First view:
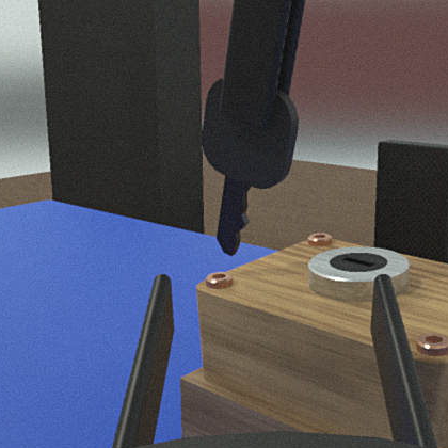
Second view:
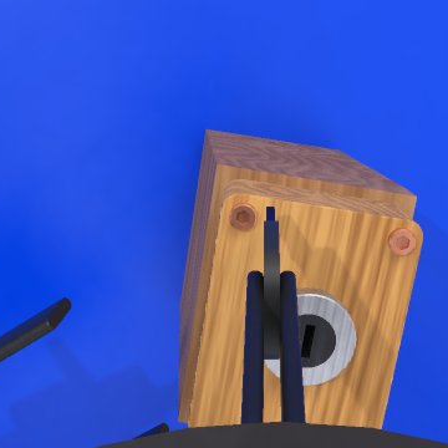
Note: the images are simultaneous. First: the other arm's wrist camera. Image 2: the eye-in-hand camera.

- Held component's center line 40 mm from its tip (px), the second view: (271, 308)
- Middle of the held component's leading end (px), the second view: (270, 216)
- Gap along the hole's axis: 0.5 mm
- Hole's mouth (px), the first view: (358, 262)
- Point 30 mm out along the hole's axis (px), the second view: (320, 391)
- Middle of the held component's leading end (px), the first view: (229, 253)

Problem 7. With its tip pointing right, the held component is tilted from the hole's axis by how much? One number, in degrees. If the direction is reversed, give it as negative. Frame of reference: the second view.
5.5

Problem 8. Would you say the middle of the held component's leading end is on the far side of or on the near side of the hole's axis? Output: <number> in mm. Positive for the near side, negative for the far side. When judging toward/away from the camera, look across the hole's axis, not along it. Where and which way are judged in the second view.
33.1
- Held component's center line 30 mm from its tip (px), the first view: (246, 143)
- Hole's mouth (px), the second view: (307, 341)
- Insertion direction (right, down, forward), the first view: [0.05, 0.95, 0.31]
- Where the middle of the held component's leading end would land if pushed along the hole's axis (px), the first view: (229, 255)
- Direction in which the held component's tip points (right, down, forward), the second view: [0.00, -0.48, 0.88]

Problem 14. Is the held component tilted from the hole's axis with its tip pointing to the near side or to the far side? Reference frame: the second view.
Near side
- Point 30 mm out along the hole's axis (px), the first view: (357, 139)

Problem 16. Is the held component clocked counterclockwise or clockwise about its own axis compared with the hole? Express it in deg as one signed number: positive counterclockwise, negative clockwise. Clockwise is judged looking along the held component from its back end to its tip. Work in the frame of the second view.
9.7

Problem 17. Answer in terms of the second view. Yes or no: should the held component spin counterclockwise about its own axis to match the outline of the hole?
No
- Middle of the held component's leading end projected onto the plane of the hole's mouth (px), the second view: (270, 216)

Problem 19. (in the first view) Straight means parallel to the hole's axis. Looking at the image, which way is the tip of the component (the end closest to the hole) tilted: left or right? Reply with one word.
left

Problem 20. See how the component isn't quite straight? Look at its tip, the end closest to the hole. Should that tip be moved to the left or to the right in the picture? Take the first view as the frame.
Right

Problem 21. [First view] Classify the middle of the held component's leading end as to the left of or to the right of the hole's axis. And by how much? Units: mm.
Left, 32.0 mm

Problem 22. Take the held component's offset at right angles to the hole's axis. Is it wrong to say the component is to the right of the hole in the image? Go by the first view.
Yes
